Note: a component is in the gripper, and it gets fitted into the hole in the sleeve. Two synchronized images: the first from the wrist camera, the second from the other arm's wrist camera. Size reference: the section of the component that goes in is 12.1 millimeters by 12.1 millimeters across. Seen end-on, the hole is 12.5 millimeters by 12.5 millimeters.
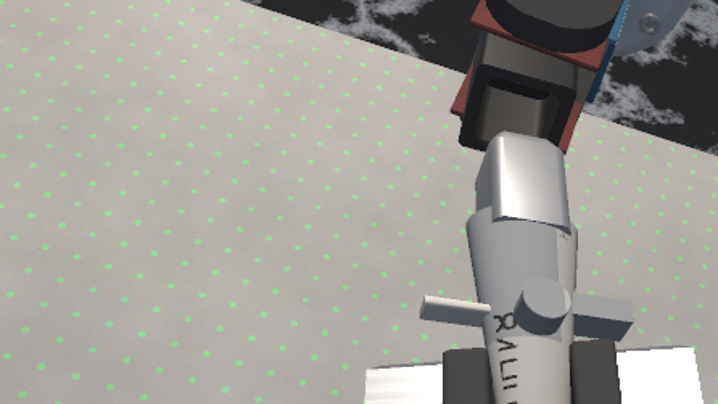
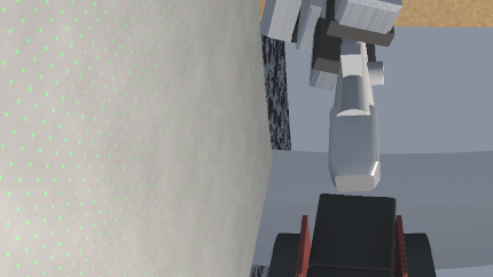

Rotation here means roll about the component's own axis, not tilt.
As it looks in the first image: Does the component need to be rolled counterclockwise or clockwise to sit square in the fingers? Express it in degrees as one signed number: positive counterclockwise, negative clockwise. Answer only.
20
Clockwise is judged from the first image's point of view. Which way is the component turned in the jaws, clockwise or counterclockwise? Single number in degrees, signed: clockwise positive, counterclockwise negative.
20
